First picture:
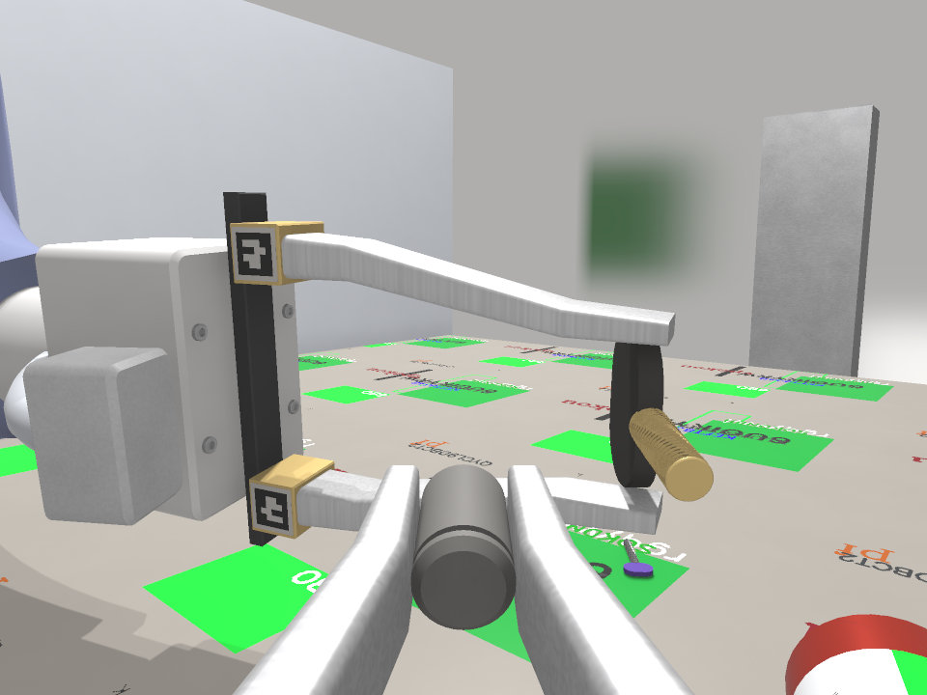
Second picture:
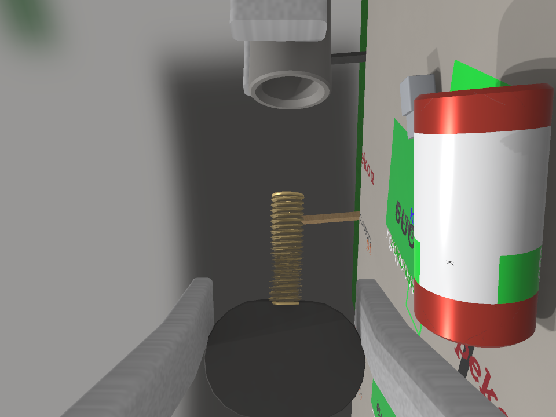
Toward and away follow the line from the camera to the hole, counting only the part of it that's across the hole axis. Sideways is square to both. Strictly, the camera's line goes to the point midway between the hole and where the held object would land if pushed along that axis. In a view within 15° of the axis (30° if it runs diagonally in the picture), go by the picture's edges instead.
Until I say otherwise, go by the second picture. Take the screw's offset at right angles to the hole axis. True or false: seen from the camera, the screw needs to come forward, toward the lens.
True
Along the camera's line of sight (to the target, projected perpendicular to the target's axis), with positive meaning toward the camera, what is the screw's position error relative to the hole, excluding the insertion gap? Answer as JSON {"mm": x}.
{"mm": -45}
